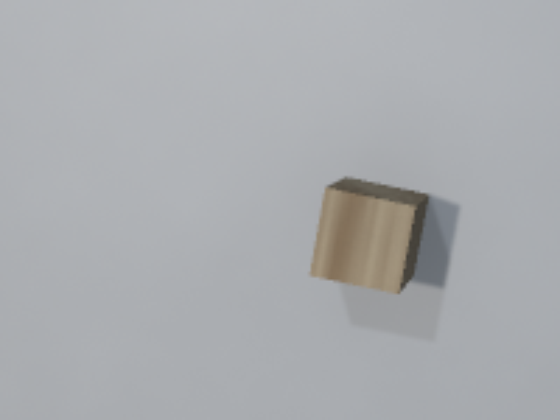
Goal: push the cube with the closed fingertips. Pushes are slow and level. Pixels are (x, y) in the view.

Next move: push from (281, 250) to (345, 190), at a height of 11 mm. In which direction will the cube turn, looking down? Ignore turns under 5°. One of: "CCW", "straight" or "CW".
CW
